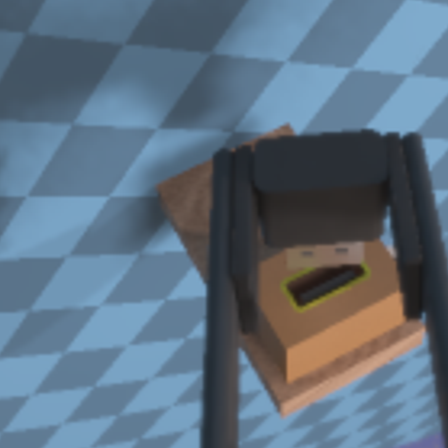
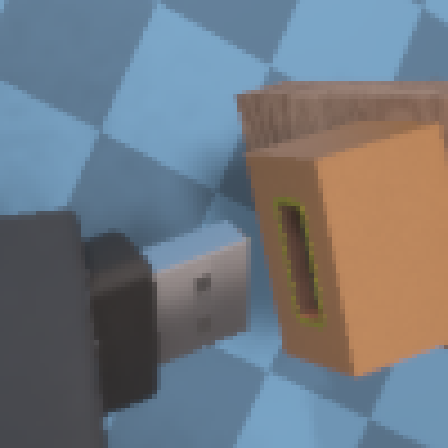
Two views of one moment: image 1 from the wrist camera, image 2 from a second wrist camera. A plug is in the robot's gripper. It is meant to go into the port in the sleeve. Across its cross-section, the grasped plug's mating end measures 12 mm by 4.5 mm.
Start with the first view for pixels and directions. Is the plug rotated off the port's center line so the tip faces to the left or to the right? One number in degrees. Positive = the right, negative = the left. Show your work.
Tip at [324, 253]
30 mm back along its center line: [320, 161]
If it were straight, that would be at [326, 152]
The difference has a component of 6.3 px to the left
At about 7.52 px/mm, that's 6.3 / 7.52 = 0.8 mm
Its rear end leans asin(0.8 / 30) = 2° that way, so its tip points to the right
=> 2
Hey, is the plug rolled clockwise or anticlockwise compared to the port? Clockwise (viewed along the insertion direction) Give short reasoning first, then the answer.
Across its tip, its midline runs from [285, 256] to [362, 250]
Matched to the port, that would run from [290, 271] to [357, 236]
So it's rolled about 26° clockwise
=> Clockwise
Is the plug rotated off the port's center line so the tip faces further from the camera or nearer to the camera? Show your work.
If it were straight, the plug would be seen about 27° from end-on
It's seen about 24° from end-on
Its rear end leans 27 - 24 = 3° nearer to the camera, so its tip points further from the camera
=> Further
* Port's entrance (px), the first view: [325, 279]
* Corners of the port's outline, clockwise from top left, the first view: [283, 284], [351, 249], [367, 274], [299, 309]
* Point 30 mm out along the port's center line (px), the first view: [328, 185]
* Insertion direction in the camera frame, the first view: [0.05, 0.61, 0.79]
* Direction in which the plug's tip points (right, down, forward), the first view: [0.09, 0.57, 0.81]
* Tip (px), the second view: [239, 275]
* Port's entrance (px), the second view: [299, 262]
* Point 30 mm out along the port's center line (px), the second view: [38, 343]
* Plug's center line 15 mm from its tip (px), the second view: [113, 323]
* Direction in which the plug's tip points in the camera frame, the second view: [0.92, -0.29, 0.26]
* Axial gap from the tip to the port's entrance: 6.6 mm
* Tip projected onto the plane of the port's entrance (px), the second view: [293, 258]
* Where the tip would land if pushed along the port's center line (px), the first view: [323, 272]
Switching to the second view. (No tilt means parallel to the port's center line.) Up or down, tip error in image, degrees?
Up 3°
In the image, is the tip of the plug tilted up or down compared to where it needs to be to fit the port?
up
